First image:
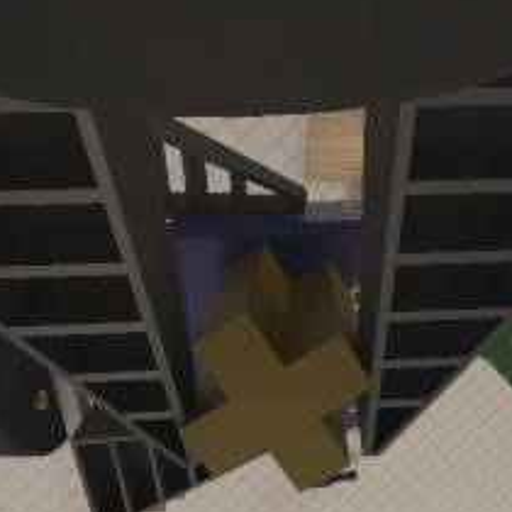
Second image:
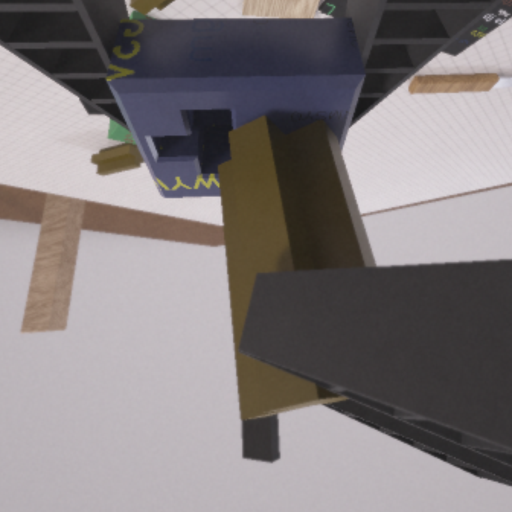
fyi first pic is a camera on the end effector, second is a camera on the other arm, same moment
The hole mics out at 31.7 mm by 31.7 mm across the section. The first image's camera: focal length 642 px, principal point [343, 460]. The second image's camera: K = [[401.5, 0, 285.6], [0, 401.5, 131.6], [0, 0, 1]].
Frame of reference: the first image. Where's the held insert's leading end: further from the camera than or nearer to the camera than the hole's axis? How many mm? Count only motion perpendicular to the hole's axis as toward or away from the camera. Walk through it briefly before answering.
The first image: tip at [283, 312], hole at [289, 371]
The second image: tip at [277, 151], hole at [214, 148]
Let g be the gap along the axis, d the offset away from the first image's camera, and s the offset to the right in the first image
s ≈ -0.9 mm
In the first image it looks -14.0 mm out along the axis: 0.45 g + 0.89 d + 0.01 s = -14.0
In the second image it looks 0.4 mm out along the axis: 0.84 g + 0.05 d + 0.54 s = 0.4
Solving: g = 2.1 mm, d = -16.8 mm
So: 16.8 mm nearer
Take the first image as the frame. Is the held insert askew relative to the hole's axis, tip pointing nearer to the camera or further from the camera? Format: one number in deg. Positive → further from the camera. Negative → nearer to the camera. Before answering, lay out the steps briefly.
If it were straight, the held insert would be seen about 22° from end-on
It's seen about 16° from end-on
Its back end leans 22 - 16 = 6° nearer to the camera, so its tip points further from the camera
So: 6
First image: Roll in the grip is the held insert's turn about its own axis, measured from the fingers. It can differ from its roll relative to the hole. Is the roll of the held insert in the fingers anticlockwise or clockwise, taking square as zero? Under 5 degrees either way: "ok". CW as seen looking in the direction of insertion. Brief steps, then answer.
Across its tip, its midline runs from [229, 345] to [339, 277]
Square in the fingers, that would run from [217, 314] to [348, 310]
So it's rolled about 30° anticlockwise
So: anticlockwise
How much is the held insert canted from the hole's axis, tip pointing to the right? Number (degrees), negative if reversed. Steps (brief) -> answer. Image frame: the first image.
Tip at [283, 312]
50 mm back along its center line: [276, 393]
If it were straight, that would be at [287, 420]
The difference has a component of 9.8 px to the left
At about 5.8 px/mm, that's 9.8 / 5.8 = 1.7 mm
Its back end leans asin(1.7 / 50) = 2° that way, so its tip points to the right
So: 2
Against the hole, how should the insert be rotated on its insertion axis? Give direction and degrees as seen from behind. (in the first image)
Clockwise 30°
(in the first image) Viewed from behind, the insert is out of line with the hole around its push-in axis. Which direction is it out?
Counterclockwise
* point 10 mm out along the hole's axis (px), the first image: [290, 389]
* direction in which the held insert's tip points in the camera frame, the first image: [-0.06, -0.48, 0.88]
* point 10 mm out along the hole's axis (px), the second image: [213, 181]
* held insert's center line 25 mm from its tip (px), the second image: [294, 240]
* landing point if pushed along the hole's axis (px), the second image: [276, 144]
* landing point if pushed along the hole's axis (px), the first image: [283, 309]
